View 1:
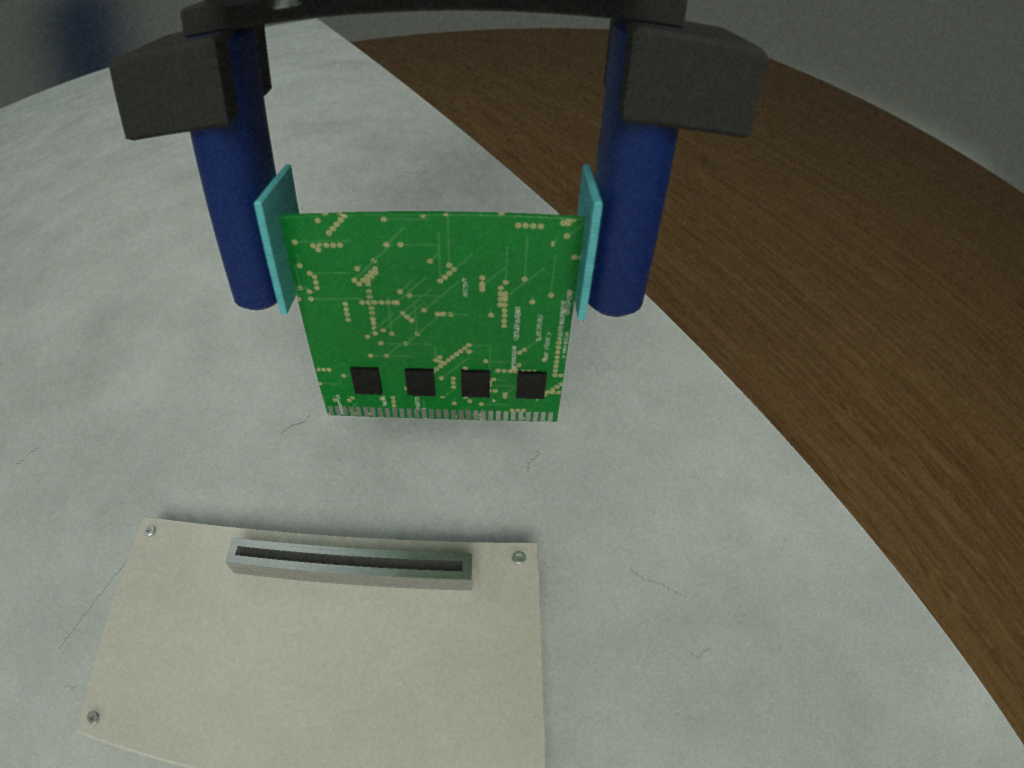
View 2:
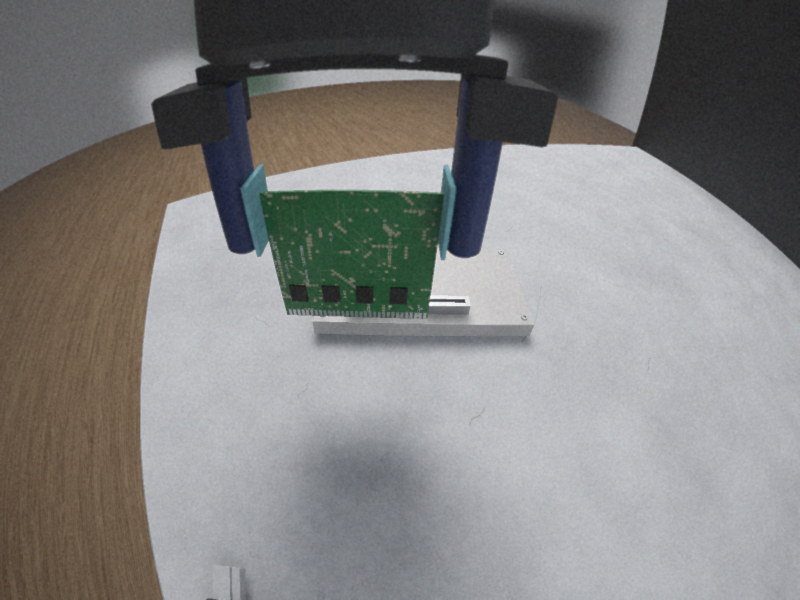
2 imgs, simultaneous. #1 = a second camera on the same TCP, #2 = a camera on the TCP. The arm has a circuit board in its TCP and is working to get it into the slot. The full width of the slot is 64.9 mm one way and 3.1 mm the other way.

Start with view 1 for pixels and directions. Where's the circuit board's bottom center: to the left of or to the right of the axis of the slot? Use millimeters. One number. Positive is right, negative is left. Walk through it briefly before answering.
Bottom at [440, 417], slot at [343, 560]
Gap along the axis ≈ 22.1 mm
Pushed straight in, it lands at [444, 466]
Its miss has a component of 119.3 px right
Scale that way ≈ 3.48 px/mm
Offset = 119.3 / 3.48 = 34.3 mm
Answer: 34.3
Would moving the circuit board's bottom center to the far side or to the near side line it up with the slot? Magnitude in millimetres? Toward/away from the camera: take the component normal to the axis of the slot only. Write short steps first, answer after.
View 1: bottom at [440, 417], slot at [343, 560]
View 2: bottom at [356, 316], slot at [408, 299]
Let g be the gap along the axis, d the offset away from view 1's camera, and s the offset to the right in view 1
s ≈ 34.3 mm
In view 1 it looks 25.4 mm out along the axis: 0.5 g + 0.84 d - 0.19 s = 25.4
In view 2 it looks -9.1 mm out along the axis: 0.71 g - 0.65 d - 0.26 s = -9.1
Solving: g = 22.3 mm, d = 24.7 mm
Answer: Near side, 24.7 mm
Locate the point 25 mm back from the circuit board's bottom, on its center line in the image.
[435, 347]
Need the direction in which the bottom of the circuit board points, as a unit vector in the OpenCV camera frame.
[-0.04, 0.71, 0.70]
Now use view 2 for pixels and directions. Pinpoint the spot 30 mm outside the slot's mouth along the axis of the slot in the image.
[412, 257]
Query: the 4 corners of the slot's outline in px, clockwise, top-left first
[350, 296], [465, 299], [465, 302], [350, 300]
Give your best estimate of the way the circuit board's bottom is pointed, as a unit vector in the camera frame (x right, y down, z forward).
[-0.04, 0.71, 0.70]
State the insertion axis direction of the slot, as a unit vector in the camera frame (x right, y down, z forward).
[-0.04, 0.71, 0.70]
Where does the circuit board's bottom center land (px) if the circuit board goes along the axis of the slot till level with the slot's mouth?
[358, 346]
